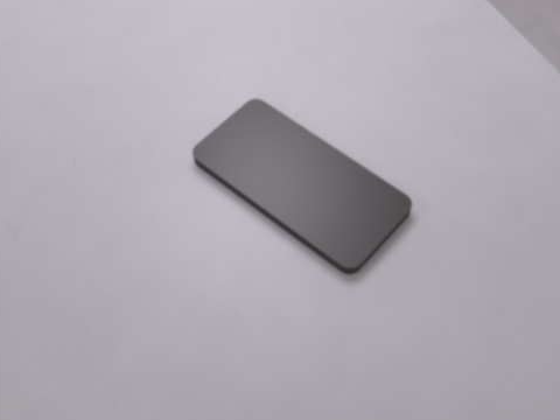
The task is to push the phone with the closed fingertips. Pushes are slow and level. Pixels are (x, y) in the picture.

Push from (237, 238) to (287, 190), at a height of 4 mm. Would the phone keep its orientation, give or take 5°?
Yes.
